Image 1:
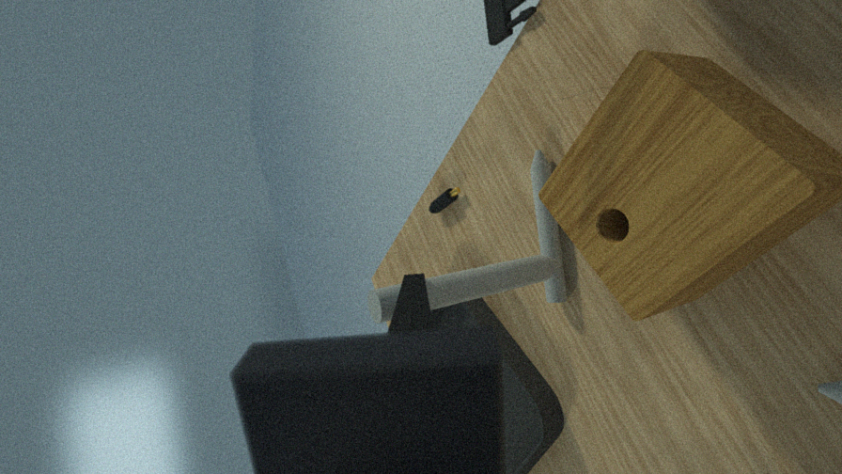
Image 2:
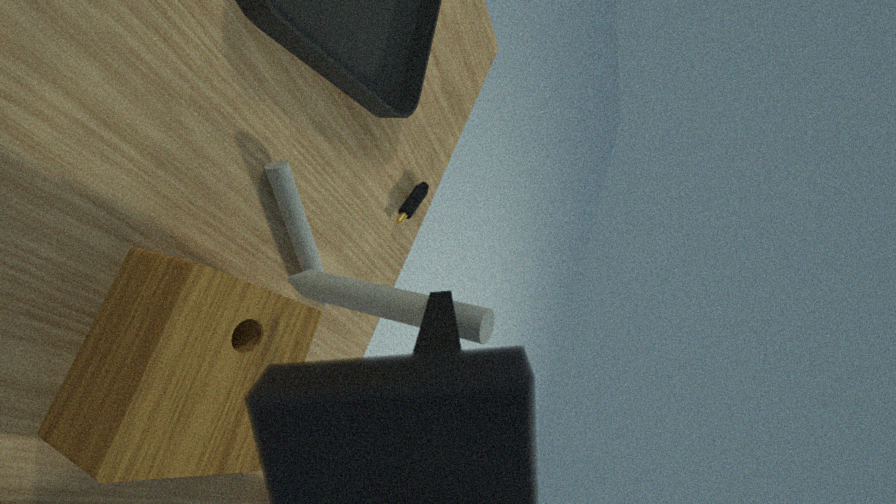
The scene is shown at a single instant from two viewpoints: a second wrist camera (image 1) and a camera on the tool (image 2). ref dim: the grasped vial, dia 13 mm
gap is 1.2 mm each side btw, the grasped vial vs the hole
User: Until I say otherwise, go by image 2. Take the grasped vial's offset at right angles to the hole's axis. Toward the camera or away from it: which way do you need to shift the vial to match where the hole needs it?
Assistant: Toward

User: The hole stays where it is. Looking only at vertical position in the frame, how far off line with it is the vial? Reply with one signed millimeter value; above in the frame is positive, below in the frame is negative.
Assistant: +29.8 mm

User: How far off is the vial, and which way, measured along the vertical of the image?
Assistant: 29.8 mm toward the top
